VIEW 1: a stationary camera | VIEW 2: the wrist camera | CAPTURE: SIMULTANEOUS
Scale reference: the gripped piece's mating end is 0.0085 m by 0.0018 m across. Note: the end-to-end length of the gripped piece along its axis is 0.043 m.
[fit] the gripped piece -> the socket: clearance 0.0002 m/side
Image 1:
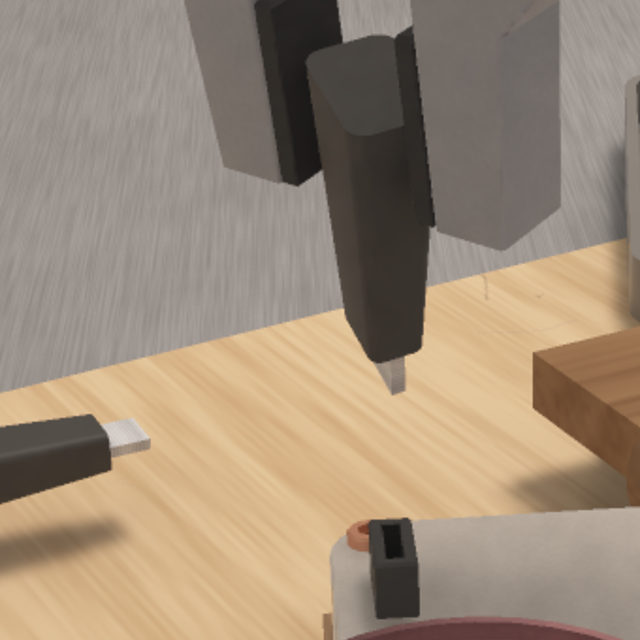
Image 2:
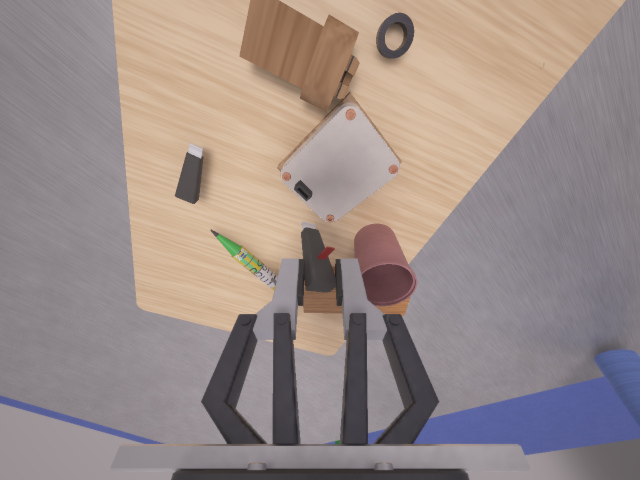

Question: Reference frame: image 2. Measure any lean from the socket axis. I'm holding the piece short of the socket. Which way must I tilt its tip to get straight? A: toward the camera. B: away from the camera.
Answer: B
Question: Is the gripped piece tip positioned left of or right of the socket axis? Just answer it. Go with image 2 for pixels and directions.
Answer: Right
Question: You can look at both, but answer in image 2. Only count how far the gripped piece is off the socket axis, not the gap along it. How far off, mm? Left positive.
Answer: -6.5 mm
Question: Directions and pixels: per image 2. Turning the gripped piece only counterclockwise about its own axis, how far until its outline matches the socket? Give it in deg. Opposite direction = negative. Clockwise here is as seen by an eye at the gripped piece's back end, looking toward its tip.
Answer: -17
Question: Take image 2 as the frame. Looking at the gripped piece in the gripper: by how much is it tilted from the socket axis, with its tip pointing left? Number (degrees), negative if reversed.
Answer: +16
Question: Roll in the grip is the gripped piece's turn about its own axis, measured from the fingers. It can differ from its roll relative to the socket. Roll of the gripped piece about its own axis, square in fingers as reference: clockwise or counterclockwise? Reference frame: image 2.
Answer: Clockwise
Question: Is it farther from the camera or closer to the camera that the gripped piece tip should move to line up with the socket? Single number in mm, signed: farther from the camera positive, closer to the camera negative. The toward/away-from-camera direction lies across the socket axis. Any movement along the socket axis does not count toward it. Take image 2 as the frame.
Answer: -5.5
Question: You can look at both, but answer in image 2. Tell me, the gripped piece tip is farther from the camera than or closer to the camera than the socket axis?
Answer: Farther
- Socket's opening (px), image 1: (392, 540)
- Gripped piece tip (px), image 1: (385, 370)
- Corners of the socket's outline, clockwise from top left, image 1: (381, 524), (398, 523), (404, 557), (386, 558)
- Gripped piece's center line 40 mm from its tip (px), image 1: (372, 103)
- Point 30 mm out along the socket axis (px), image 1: (385, 321)
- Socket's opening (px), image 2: (302, 193)
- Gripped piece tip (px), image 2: (308, 223)
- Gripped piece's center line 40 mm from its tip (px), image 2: (321, 282)
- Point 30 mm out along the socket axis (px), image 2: (298, 215)
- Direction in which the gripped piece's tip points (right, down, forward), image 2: [-0.19, -0.79, 0.59]
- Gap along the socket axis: 27.5 mm
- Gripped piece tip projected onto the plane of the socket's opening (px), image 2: (311, 202)
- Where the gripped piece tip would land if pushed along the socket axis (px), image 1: (392, 574)
